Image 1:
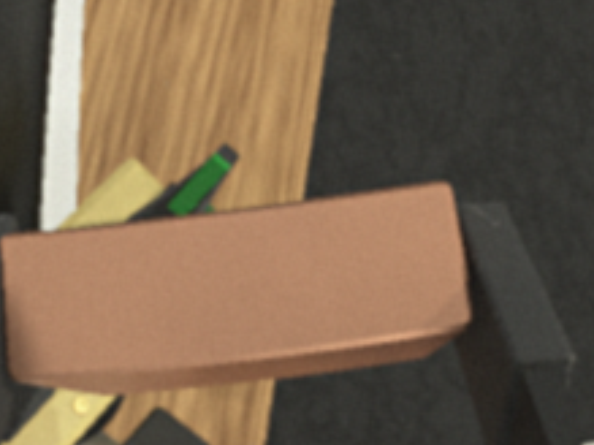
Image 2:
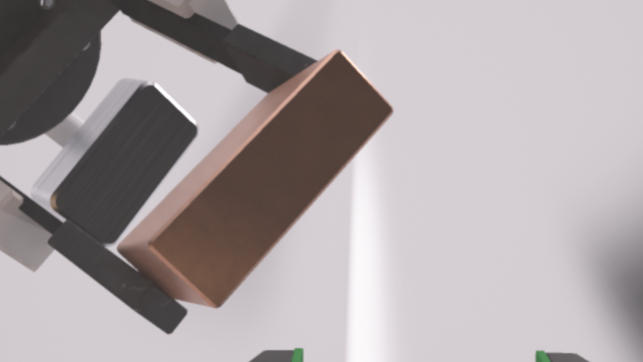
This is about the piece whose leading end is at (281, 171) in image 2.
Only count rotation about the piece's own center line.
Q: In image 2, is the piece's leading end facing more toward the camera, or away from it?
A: toward
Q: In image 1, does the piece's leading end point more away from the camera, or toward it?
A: away
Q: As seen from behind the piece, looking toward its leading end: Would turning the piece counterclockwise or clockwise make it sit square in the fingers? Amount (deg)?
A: clockwise, 5 deg
